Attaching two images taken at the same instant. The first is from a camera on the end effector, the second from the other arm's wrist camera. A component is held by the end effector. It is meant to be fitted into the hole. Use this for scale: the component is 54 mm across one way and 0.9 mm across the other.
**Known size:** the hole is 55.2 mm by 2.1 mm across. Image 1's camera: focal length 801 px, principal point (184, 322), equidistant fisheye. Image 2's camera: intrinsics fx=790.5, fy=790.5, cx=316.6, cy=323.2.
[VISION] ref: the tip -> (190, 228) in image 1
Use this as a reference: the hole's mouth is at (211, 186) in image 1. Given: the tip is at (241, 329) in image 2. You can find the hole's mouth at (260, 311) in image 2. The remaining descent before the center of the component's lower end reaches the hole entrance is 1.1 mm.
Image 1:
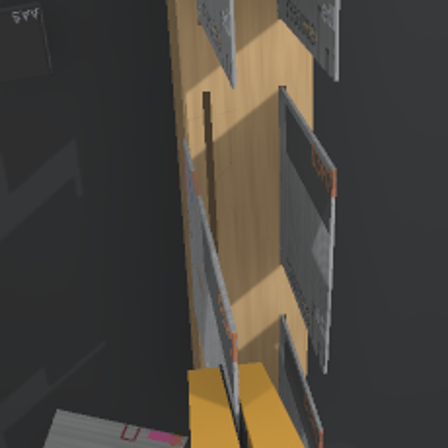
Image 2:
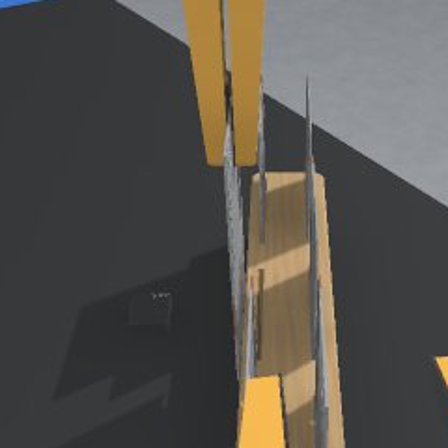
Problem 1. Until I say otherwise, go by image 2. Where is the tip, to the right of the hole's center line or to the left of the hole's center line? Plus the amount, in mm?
left, 7 mm
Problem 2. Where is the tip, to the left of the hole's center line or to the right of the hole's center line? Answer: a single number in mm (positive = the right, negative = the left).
-7
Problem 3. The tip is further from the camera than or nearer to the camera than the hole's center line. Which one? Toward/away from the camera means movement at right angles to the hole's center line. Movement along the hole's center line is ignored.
nearer
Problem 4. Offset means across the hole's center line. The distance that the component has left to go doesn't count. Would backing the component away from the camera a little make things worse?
No
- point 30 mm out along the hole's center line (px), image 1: (227, 240)
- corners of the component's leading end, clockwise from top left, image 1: (183, 144), (186, 143), (197, 303), (194, 303)
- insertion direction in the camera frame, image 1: [-0.10, -0.58, 0.81]
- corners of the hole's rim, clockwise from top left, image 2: (258, 268), (264, 268), (261, 359), (255, 359)
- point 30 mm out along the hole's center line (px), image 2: (257, 246)
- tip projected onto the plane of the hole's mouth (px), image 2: (241, 331)
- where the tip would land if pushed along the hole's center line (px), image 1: (190, 226)
